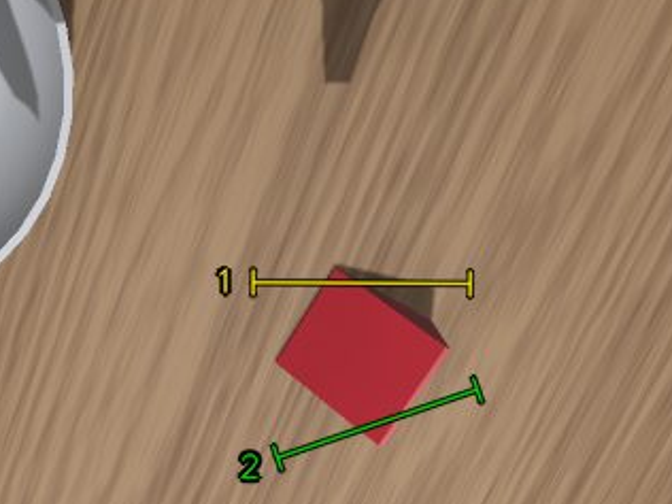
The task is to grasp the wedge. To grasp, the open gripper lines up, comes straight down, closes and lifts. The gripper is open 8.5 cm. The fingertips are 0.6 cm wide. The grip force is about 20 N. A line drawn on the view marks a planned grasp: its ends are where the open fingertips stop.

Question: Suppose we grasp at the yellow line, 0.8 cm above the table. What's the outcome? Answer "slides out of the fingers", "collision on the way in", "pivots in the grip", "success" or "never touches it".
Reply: slides out of the fingers
